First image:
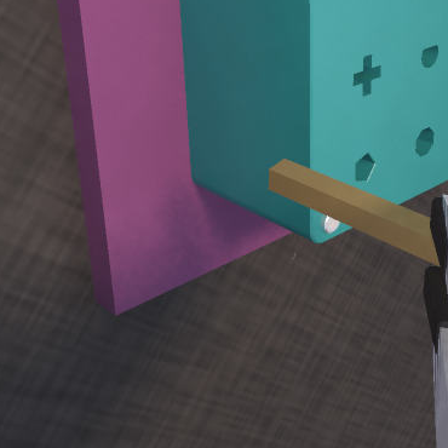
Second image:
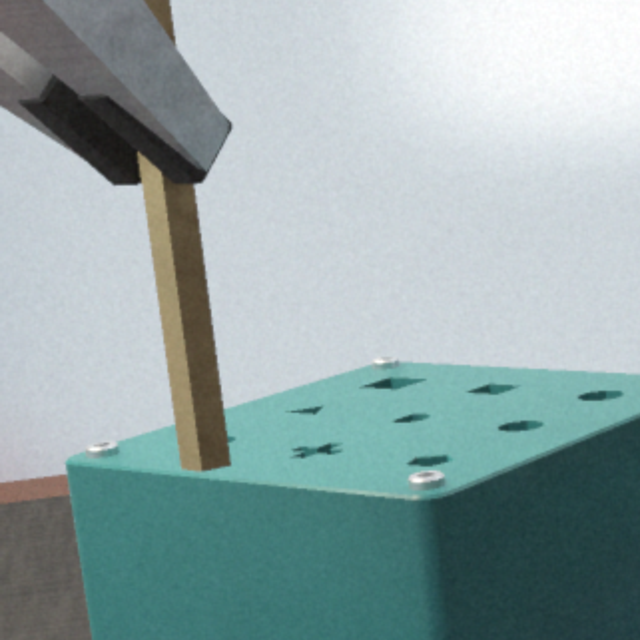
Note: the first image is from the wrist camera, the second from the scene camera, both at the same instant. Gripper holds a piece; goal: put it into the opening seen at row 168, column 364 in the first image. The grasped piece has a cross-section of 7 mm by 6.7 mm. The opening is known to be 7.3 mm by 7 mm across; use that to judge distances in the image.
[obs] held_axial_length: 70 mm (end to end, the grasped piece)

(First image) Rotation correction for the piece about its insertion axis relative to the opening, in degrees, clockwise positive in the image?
-4

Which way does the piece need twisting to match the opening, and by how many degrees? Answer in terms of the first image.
Counterclockwise, 4°

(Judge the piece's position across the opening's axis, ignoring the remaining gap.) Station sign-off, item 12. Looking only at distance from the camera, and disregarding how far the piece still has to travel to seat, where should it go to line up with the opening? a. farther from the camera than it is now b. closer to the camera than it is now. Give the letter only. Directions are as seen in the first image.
a
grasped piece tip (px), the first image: (279, 175)
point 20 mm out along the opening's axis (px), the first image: (432, 194)
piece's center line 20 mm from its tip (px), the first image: (353, 207)
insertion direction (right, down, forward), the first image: [-0.70, -0.29, 0.66]
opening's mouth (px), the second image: (430, 460)
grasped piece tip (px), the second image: (208, 465)
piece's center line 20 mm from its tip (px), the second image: (189, 323)
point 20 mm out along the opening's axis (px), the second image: (417, 330)
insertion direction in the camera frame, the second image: [0.08, 0.97, 0.24]
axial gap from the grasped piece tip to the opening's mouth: 7 mm
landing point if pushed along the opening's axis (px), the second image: (214, 513)
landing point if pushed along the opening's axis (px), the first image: (256, 166)

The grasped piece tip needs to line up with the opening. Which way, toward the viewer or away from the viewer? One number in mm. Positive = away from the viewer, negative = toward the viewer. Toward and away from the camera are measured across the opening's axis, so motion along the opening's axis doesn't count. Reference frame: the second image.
17
